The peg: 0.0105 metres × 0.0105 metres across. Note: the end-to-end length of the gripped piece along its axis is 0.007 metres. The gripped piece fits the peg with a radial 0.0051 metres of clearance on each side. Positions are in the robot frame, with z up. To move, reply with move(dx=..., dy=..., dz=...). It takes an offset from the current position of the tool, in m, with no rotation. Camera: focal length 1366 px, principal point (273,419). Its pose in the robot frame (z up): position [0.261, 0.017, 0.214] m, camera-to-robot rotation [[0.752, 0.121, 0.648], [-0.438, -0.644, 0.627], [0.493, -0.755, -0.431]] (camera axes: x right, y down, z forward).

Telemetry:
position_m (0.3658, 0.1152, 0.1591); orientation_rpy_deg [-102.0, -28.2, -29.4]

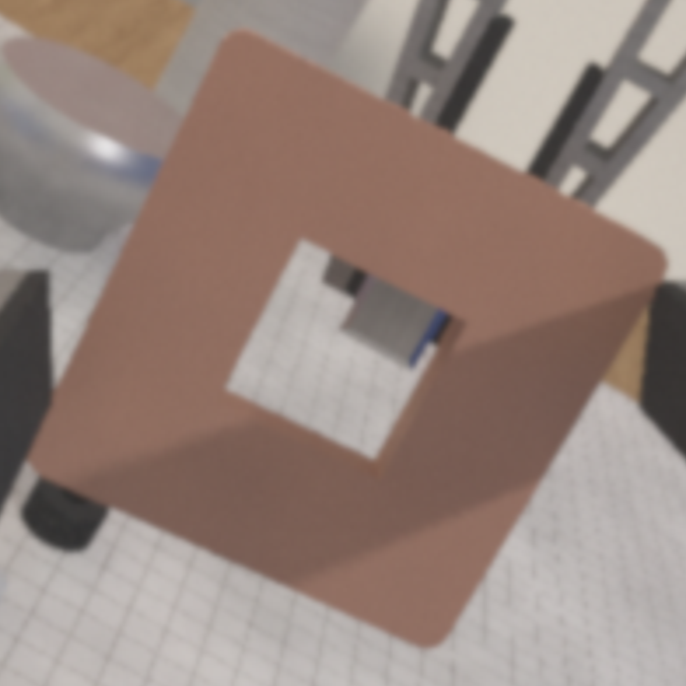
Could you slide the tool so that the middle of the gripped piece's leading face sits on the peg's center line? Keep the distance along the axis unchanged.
move(dx=0.0029, dy=-0.0021, dz=0.0051)

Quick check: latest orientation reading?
[-102.0, -28.2, -29.4]
